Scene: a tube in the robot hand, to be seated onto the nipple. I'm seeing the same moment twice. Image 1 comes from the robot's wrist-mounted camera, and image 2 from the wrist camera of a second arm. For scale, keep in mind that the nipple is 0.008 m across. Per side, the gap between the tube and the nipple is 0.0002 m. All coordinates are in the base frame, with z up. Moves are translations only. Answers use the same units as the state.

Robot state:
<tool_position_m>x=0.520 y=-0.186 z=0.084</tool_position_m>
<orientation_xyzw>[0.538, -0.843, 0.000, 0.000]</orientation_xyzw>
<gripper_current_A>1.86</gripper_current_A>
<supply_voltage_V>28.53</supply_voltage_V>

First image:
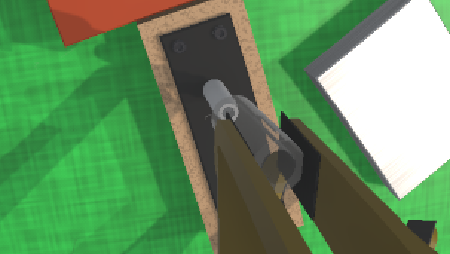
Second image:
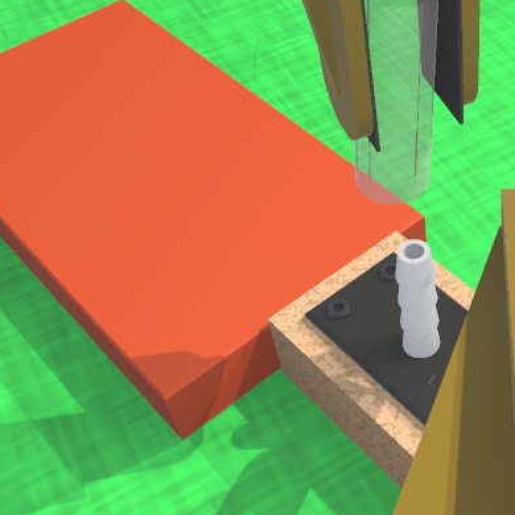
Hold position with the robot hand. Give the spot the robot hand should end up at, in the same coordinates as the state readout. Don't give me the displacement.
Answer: x=0.520 y=-0.186 z=0.084
